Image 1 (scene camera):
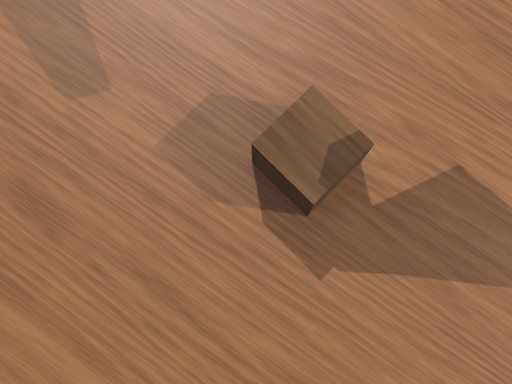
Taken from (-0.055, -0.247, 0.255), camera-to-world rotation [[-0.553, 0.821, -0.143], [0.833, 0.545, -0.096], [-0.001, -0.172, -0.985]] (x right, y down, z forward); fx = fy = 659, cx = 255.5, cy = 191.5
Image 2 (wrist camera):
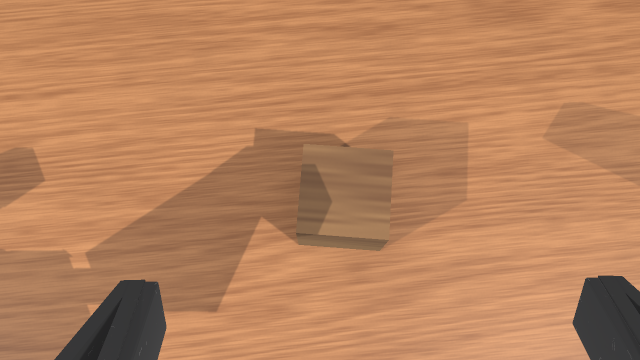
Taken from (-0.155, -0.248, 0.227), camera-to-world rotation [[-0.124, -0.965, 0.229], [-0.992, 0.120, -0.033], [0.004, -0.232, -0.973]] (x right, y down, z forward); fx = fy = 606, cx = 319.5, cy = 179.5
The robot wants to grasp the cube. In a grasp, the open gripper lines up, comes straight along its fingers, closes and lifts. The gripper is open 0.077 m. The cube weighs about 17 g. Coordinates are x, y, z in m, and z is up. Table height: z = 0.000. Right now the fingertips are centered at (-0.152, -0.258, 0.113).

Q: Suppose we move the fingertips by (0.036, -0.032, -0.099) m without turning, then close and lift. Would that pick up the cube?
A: No.

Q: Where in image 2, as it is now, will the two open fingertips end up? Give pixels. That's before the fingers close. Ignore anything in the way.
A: (314, 199) and (527, 197)

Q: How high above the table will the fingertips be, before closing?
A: 0.013 m
